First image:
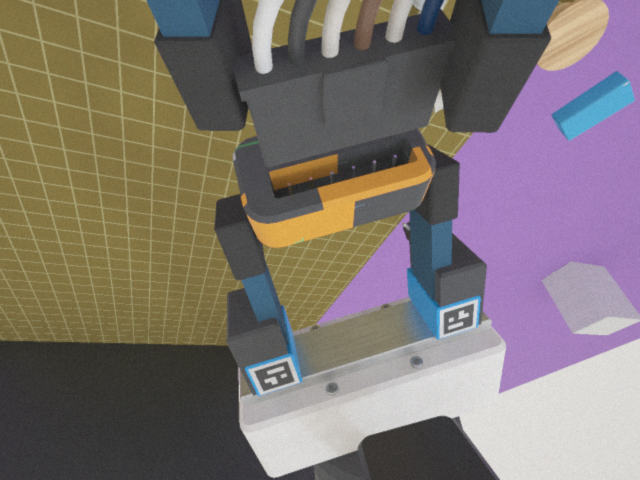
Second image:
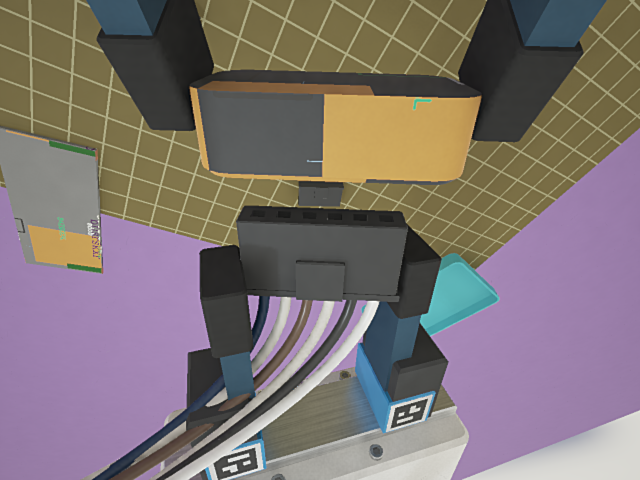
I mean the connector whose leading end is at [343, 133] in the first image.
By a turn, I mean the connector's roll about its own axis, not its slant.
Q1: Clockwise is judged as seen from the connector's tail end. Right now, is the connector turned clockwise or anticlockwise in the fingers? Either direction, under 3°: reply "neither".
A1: anticlockwise

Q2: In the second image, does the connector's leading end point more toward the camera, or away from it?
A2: toward

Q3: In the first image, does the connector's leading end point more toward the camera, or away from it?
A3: away
